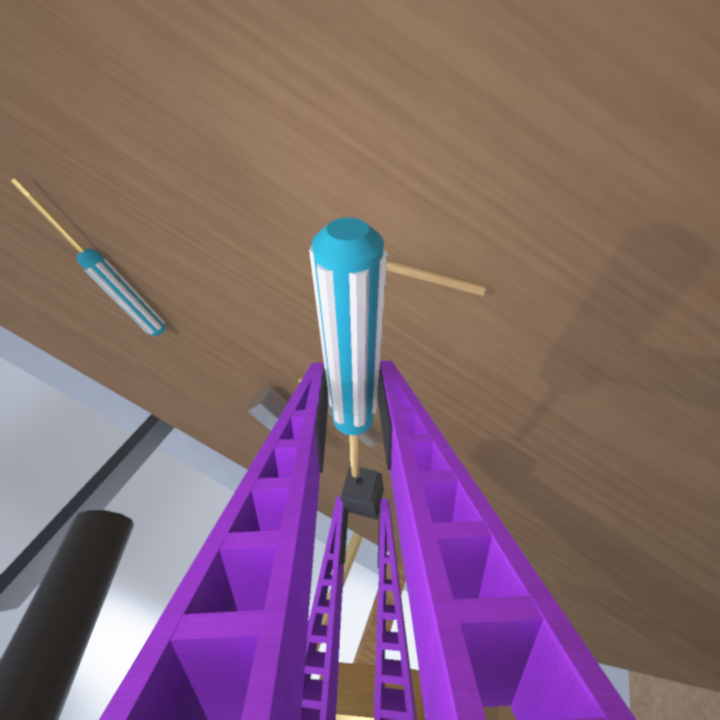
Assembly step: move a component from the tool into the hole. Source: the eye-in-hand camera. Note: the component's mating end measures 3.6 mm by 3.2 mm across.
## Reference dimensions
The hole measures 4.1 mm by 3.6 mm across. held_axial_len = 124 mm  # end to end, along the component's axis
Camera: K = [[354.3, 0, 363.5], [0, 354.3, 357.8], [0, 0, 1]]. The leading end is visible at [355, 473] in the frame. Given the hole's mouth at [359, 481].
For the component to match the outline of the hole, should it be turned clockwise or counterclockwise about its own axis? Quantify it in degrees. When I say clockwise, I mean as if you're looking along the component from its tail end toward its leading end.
Hard to tell from this view: probably between 7° clockwise and 24° counterclockwise. A closer look or another angle would help.

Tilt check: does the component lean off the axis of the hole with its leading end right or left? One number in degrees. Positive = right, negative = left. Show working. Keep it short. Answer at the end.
Leading end at [355, 473]
50 mm back along its center line: [353, 420]
If it were straight, that would be at [339, 426]
The difference has a component of 15.3 px right
At about 2.88 px/mm, that's 15.3 / 2.88 = 5.3 mm
Its tail end leans asin(5.3 / 50) = 6° that way, so its leading end points left
=> -6

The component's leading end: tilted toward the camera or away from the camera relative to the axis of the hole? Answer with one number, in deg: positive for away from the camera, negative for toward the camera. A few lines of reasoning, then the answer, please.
Leading end at [355, 473]
50 mm back along its center line: [353, 420]
If it were straight, that would be at [339, 426]
The difference has a component of 1.6 px away from the camera
At about 2.58 px/mm, that's 1.6 / 2.58 = 0.6 mm
Its tail end leans asin(0.6 / 50) = 1° that way, so its leading end points toward the camera
=> -1

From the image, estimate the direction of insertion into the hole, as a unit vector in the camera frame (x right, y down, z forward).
[0.09, 0.59, 0.80]

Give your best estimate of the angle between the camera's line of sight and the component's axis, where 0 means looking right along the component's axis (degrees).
21°

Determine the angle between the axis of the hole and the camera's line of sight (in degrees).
18°

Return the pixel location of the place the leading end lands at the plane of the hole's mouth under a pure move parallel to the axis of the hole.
[357, 481]

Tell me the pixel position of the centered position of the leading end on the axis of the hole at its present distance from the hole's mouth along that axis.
[357, 474]
